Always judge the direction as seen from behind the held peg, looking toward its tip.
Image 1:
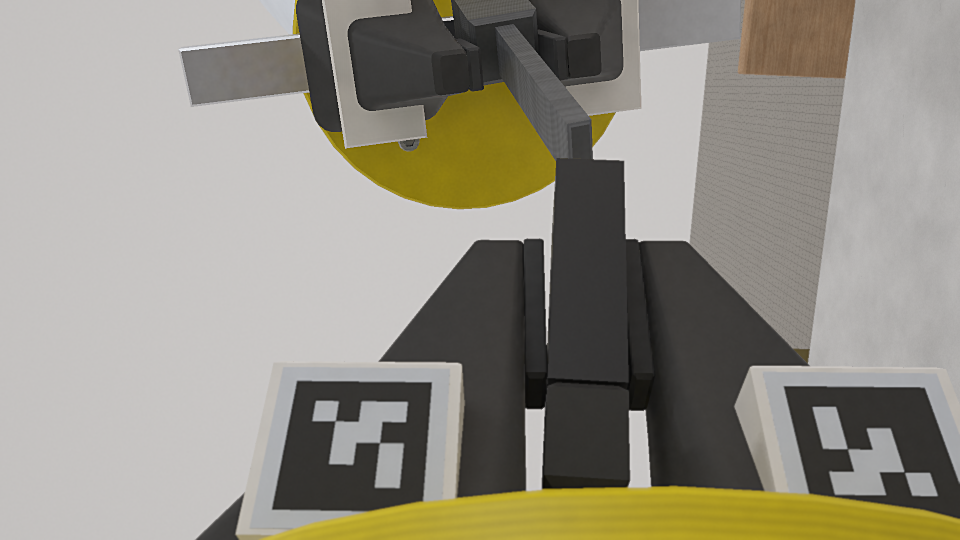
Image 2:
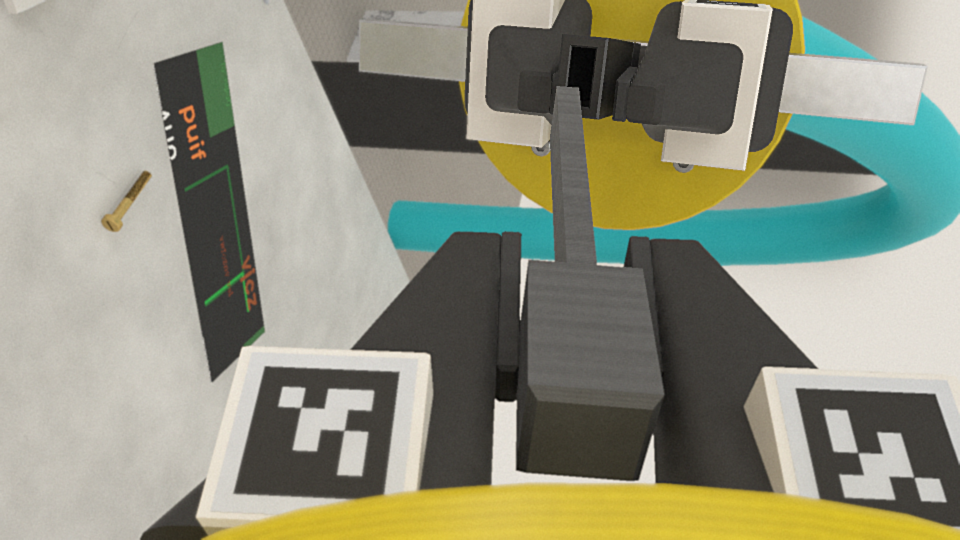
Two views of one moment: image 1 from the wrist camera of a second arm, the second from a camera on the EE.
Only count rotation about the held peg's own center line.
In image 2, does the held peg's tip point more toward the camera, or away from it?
away
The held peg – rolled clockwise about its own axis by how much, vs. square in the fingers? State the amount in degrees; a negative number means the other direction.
3
